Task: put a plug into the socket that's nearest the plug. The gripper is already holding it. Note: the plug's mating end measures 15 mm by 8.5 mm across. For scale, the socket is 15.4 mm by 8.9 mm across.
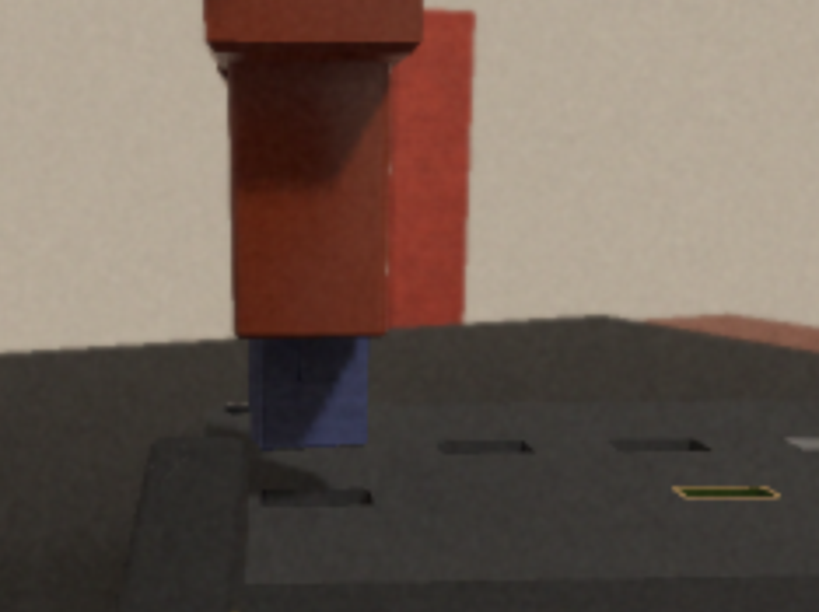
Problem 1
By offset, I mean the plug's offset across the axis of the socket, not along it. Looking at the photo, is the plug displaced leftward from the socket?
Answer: Yes
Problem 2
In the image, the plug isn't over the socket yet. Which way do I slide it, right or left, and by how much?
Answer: Right, 1.2 mm
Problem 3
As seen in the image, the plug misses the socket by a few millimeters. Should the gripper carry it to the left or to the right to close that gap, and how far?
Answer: To the right, 1.2 mm
